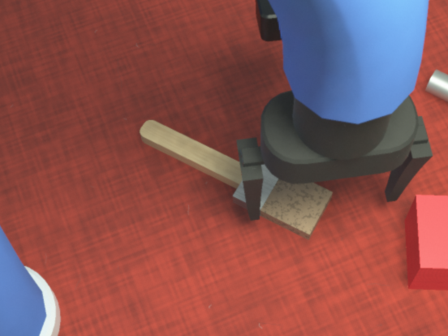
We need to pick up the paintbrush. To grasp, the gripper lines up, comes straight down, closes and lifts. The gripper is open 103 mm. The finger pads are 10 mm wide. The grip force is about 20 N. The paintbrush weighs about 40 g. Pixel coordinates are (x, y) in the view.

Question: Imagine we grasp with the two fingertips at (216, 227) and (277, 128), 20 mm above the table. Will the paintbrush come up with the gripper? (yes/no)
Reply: no
